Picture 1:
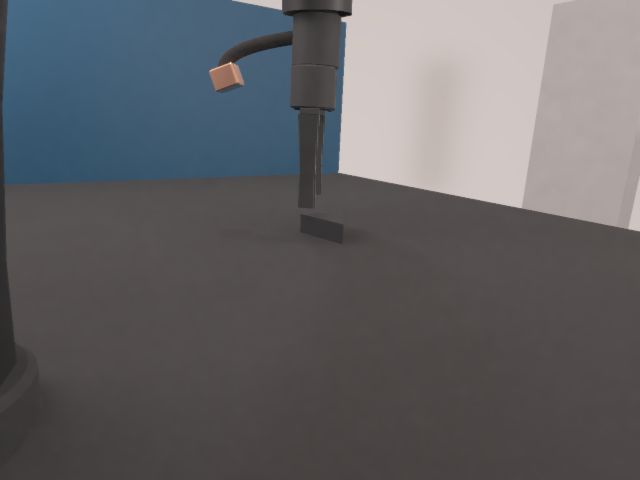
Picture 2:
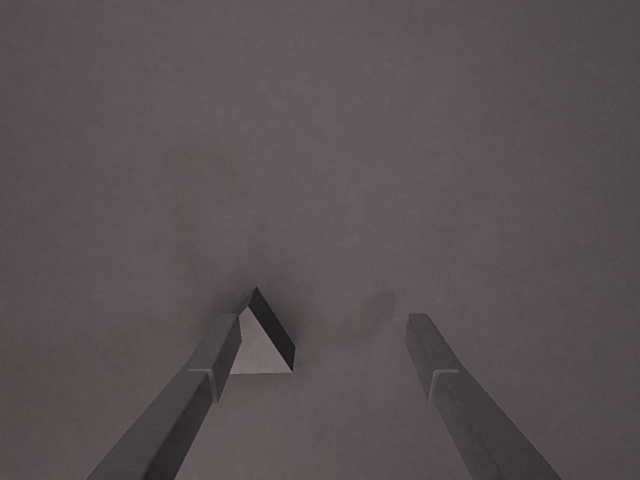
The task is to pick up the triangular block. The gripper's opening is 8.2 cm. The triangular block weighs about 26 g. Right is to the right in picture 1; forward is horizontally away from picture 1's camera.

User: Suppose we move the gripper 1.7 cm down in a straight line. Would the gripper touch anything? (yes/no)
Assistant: yes
